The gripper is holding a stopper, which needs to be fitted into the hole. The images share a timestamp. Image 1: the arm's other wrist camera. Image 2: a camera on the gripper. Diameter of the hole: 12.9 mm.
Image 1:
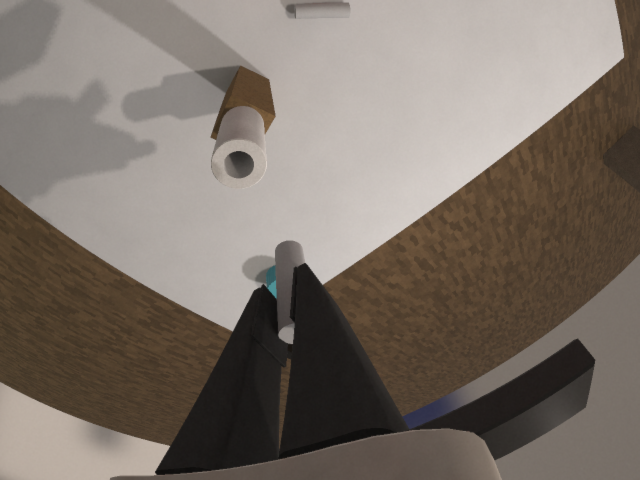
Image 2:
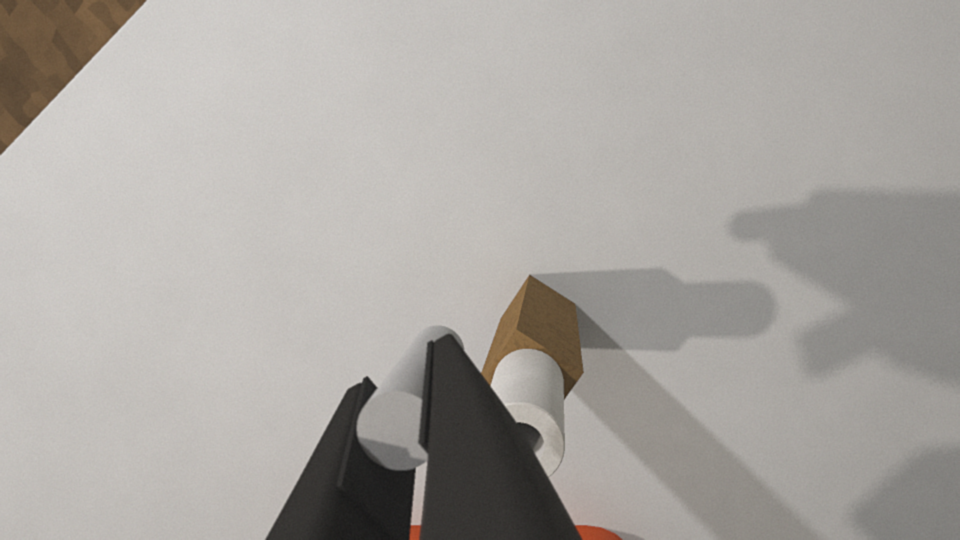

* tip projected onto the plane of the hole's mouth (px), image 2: (453, 326)
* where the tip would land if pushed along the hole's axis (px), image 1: (284, 221)
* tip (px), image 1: (288, 251)
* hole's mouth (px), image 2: (520, 445)
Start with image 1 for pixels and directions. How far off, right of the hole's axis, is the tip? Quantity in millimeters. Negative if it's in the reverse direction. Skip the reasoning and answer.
18.7
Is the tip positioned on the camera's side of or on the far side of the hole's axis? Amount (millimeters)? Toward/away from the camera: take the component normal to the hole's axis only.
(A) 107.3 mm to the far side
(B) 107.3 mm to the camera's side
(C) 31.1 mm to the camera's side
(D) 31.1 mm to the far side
D
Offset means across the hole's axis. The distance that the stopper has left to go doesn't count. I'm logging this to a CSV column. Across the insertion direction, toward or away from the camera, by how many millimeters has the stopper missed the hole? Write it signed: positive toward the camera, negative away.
-31.1
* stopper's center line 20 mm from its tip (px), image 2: (422, 383)
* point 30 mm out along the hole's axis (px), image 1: (235, 205)
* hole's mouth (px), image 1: (238, 165)
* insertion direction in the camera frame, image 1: [-0.18, -0.62, 0.76]
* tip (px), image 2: (438, 350)
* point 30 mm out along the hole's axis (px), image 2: (511, 508)
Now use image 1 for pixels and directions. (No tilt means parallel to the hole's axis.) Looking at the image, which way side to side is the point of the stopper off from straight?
Right
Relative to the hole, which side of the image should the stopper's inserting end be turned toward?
Left
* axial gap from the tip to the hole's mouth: 20.7 mm
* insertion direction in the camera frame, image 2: [0.12, -0.18, 0.98]
